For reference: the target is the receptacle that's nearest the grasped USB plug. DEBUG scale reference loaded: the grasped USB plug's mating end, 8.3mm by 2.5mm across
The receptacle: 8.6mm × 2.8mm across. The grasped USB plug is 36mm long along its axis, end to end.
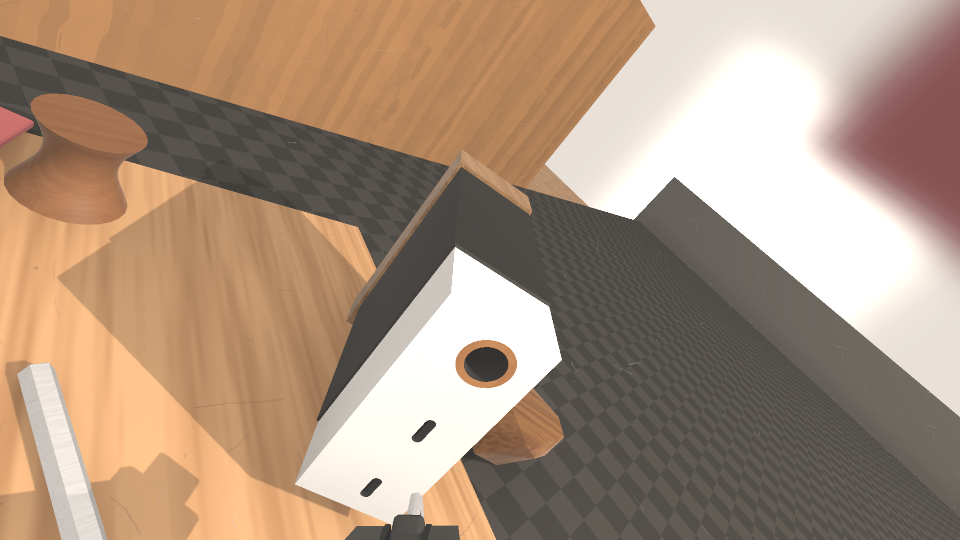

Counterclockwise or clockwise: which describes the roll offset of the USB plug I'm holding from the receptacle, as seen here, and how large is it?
Counterclockwise, 36.0°.
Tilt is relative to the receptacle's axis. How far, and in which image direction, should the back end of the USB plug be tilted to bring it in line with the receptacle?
3.4° to the right
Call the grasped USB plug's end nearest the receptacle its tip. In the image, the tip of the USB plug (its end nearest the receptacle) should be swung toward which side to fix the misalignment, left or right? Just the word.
left
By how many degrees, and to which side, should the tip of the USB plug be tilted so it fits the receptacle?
3.4° to the left
